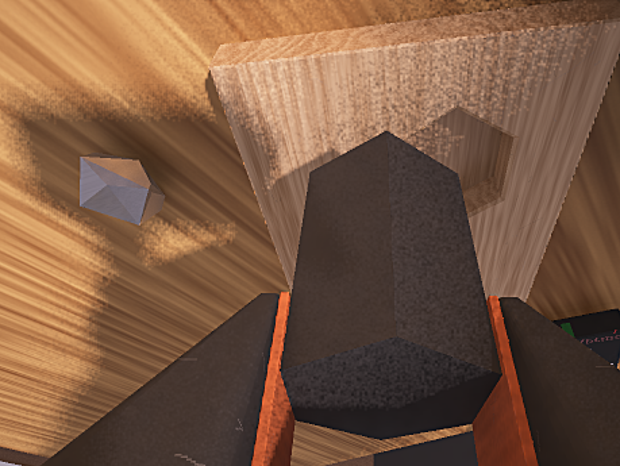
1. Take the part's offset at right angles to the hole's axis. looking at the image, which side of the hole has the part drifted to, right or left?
left
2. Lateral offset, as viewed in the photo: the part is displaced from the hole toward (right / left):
Left
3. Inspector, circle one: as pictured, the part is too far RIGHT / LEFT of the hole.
Left
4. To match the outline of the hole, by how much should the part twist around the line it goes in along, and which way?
Anticlockwise, 6°.
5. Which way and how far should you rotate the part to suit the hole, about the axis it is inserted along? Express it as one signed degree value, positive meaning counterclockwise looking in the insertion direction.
+6°
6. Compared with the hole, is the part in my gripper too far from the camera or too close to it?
It's too close to the camera.
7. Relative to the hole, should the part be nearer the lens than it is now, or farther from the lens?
Farther
